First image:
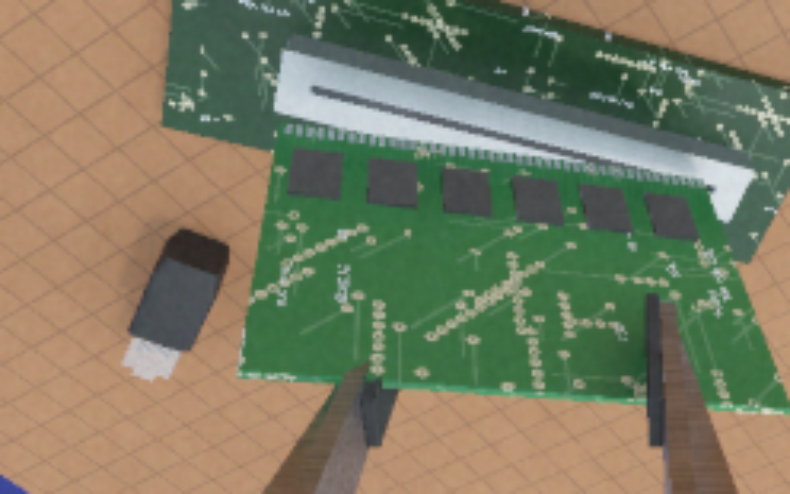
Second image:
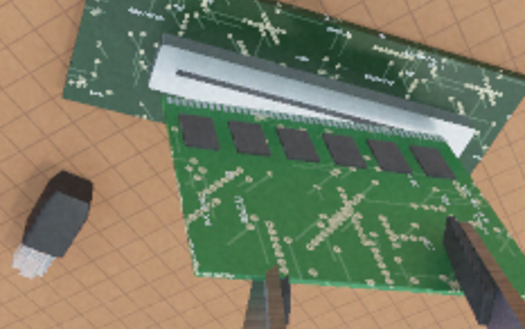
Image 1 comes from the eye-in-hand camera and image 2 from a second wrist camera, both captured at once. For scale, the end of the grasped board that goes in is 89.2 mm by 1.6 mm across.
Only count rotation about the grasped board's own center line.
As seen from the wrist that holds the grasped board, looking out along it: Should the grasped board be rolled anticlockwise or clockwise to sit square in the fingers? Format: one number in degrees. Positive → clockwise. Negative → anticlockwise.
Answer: -15
